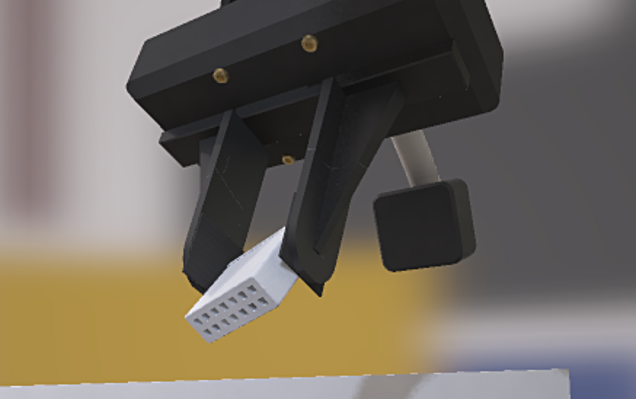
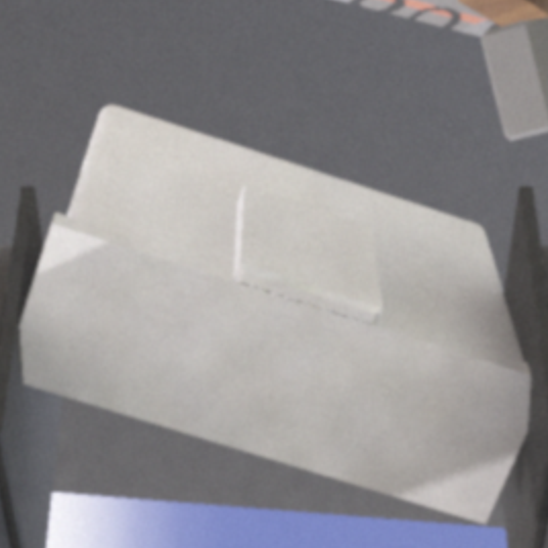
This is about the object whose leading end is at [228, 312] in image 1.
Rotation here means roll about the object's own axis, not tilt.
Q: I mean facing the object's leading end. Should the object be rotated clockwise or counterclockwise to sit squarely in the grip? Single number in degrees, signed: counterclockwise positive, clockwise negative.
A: -19
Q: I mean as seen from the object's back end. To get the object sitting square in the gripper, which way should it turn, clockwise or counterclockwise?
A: counterclockwise
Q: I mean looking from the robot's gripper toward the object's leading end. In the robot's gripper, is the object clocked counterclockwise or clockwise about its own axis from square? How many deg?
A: clockwise, 19°
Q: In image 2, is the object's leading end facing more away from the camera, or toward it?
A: away
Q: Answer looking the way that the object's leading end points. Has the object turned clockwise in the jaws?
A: yes
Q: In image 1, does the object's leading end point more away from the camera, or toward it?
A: toward
